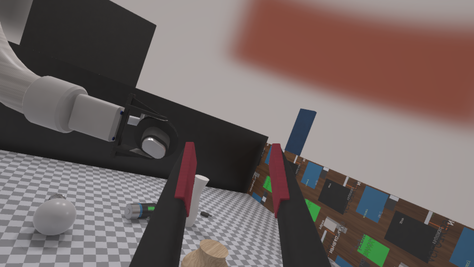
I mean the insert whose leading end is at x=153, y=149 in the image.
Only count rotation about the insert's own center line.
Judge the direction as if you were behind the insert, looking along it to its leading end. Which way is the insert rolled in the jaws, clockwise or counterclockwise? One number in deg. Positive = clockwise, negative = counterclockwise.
-20

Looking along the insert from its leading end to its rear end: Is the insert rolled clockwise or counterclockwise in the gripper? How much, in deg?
20° clockwise

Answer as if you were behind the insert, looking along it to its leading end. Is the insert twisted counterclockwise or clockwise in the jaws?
counterclockwise

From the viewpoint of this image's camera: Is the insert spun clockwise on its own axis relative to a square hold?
yes
